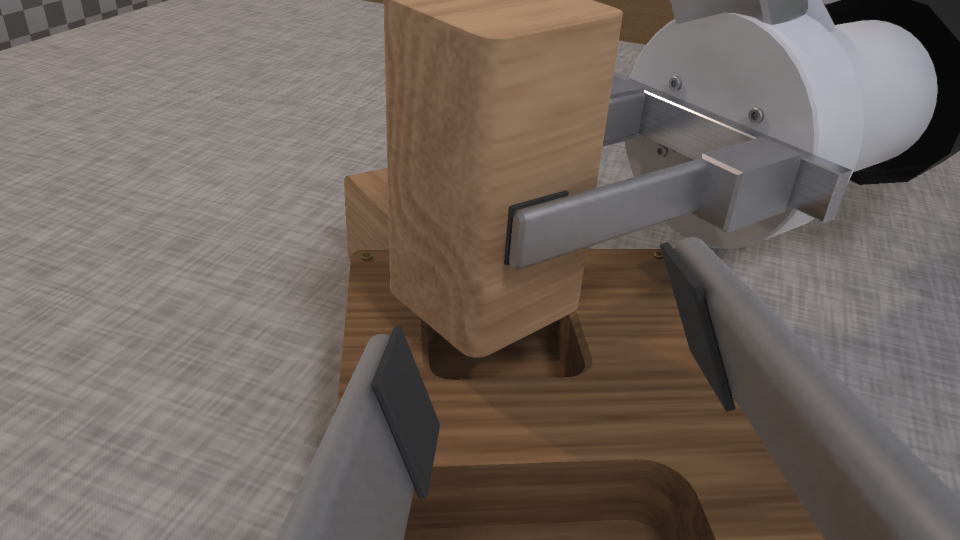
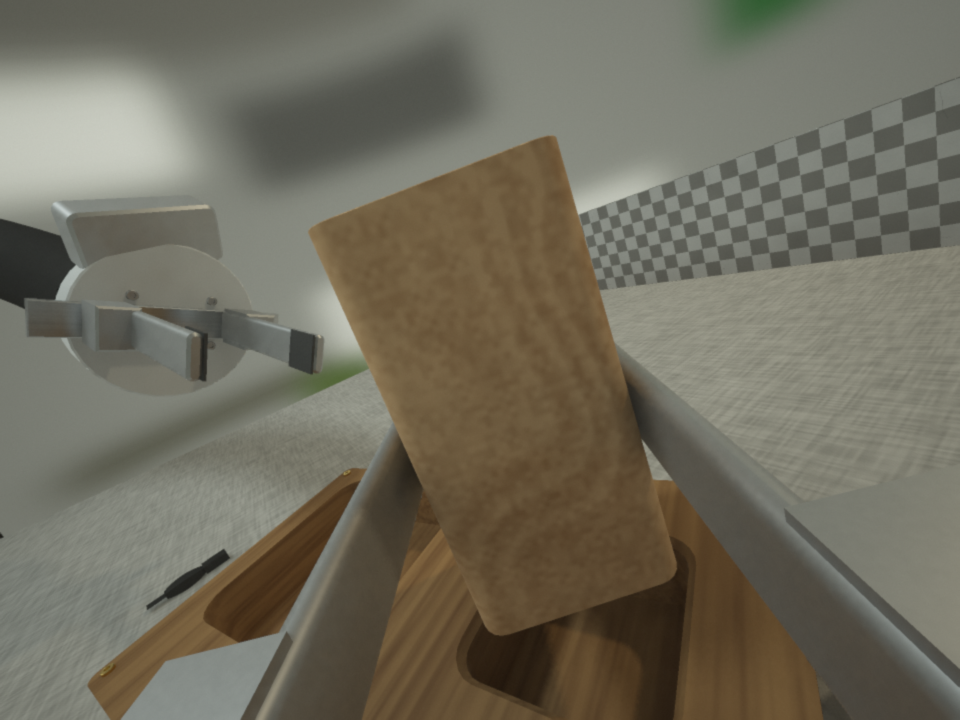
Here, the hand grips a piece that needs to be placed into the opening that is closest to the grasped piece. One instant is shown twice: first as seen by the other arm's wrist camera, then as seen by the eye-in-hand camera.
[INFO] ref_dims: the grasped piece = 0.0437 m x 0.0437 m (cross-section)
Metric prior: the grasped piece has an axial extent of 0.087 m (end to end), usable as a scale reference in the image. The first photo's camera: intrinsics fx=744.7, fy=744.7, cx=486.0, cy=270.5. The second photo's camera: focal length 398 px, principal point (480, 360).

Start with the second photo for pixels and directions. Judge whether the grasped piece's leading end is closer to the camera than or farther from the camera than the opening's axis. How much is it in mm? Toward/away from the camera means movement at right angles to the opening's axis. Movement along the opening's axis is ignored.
farther, 7 mm
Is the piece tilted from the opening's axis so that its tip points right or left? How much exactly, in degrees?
right, 1°
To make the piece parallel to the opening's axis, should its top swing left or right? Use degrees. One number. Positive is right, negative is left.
1
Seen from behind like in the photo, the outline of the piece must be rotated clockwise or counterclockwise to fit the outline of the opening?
clockwise
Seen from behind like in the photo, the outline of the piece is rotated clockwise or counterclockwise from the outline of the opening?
counterclockwise
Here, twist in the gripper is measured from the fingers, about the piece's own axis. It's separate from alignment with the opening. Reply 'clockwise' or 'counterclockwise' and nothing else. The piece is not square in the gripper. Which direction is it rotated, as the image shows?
counterclockwise
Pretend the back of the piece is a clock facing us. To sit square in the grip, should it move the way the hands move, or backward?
It should move the way the hands move, 5°.
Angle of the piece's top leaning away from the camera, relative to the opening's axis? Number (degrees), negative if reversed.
1
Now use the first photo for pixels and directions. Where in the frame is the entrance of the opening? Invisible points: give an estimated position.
(501, 324)
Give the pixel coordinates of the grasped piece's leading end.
(483, 296)
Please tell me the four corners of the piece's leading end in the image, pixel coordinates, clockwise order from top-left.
(383, 287), (492, 243), (585, 306), (473, 363)
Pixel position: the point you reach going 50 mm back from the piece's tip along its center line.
(493, 144)
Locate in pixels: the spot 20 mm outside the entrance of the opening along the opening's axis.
(506, 272)
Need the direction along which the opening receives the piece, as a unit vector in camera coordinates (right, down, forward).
[-0.06, 0.84, 0.55]
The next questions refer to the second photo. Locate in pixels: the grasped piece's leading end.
(559, 538)
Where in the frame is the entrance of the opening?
(576, 602)
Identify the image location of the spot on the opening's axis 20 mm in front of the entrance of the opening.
(554, 538)
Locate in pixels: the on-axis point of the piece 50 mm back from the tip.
(495, 362)
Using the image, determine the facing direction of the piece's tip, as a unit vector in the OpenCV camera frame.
[0.34, 0.91, 0.24]
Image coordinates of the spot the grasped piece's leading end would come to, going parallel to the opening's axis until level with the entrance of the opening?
(573, 577)
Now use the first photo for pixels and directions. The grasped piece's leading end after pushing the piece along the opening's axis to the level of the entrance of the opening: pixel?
(481, 330)
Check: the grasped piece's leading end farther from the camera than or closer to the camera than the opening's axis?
closer
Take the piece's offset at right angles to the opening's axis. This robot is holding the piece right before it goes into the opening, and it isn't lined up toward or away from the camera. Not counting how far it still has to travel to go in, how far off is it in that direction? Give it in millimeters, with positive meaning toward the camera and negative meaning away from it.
+4 mm
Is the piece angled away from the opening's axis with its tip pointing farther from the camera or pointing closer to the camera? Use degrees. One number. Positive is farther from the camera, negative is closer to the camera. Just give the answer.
1
